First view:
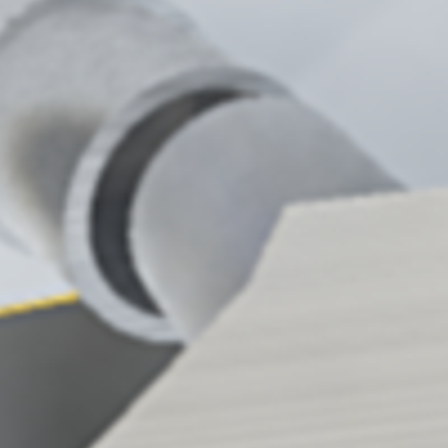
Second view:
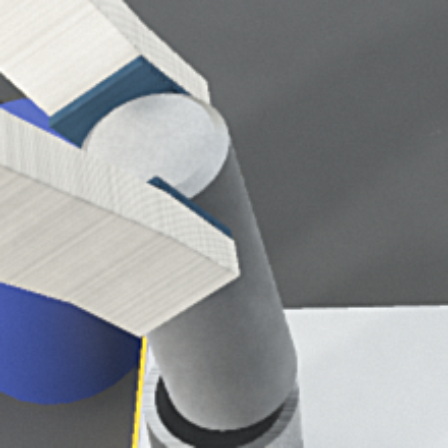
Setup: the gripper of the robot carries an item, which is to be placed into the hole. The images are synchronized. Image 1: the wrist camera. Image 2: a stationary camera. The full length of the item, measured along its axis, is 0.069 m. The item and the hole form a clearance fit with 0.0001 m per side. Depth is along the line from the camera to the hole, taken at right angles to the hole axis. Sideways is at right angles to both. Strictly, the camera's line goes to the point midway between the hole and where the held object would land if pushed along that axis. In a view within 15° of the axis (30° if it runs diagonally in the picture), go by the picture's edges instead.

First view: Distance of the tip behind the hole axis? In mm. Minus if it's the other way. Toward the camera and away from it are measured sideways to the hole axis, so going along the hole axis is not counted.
+1.8
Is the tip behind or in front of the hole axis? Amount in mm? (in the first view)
Behind, 1.8 mm
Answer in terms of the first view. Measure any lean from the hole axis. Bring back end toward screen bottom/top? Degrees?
Toward screen top, 6°
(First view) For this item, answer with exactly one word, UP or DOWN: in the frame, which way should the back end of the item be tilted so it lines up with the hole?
UP
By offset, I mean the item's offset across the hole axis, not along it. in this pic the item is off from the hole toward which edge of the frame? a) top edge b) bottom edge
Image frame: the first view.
a
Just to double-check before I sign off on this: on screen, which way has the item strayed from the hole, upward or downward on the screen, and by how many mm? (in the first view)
Upward, 2.3 mm
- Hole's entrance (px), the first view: (202, 203)
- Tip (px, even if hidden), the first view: (245, 205)
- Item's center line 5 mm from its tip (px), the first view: (259, 223)
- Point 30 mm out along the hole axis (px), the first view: (333, 299)
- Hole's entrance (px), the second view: (220, 392)
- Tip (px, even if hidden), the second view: (234, 376)
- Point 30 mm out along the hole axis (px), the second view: (208, 294)
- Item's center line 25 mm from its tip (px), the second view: (207, 300)
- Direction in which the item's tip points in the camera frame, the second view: [0.16, 0.71, 0.68]
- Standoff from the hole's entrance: 4.2 mm
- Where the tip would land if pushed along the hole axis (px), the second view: (236, 389)
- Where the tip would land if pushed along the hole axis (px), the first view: (228, 193)
